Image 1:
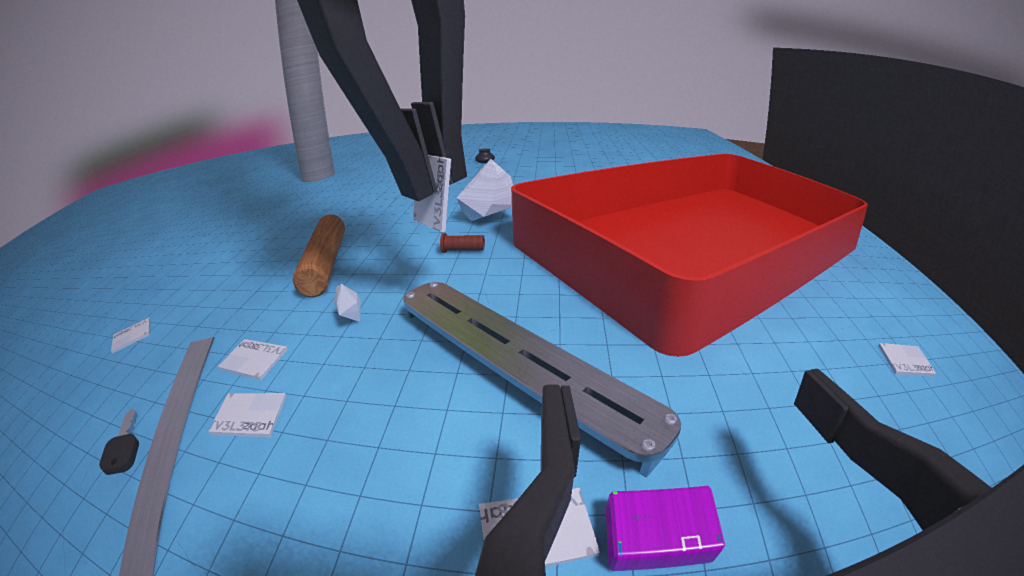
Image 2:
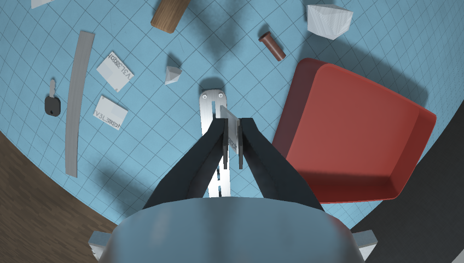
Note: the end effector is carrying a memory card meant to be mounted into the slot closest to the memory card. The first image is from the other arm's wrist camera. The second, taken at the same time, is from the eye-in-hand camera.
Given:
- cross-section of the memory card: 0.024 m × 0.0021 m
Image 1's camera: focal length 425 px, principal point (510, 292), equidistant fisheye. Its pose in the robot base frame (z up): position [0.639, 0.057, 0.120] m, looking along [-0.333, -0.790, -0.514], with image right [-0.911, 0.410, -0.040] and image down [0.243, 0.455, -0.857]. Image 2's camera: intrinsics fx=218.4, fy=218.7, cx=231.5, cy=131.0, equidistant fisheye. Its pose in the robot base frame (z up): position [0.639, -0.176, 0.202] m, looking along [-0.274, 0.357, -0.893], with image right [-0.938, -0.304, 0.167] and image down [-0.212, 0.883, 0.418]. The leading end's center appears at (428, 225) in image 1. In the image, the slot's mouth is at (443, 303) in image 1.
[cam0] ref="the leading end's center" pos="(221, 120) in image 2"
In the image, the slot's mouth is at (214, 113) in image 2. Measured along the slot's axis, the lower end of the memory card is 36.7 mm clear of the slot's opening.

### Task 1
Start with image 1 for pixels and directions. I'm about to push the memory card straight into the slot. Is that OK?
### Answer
Not yet. Swing the memory card's back end 10 deg to the left and 6 deg toward the viewer, pivoting on its leading end. Shift the memory card 1.8 mm to the right and 8.5 mm toward the viewer. Then guide it straight in.
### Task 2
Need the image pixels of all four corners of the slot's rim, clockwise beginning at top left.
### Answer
(426, 295), (431, 292), (461, 311), (456, 314)
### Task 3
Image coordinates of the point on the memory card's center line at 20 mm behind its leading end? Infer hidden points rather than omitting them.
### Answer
(431, 182)
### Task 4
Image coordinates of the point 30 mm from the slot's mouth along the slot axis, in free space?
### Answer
(435, 245)
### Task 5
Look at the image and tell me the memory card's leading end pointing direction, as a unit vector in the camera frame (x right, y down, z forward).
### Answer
[-0.11, 0.92, 0.38]
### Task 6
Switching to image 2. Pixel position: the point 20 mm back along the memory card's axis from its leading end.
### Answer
(231, 130)
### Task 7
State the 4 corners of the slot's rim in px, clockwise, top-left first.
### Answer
(211, 101), (214, 100), (216, 126), (213, 126)
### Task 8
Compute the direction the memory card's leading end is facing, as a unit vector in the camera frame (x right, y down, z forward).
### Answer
[-0.37, -0.39, 0.84]
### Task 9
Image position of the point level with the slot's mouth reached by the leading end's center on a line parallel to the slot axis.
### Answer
(216, 105)
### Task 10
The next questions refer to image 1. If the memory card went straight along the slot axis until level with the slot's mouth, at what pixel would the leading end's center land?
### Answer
(438, 294)
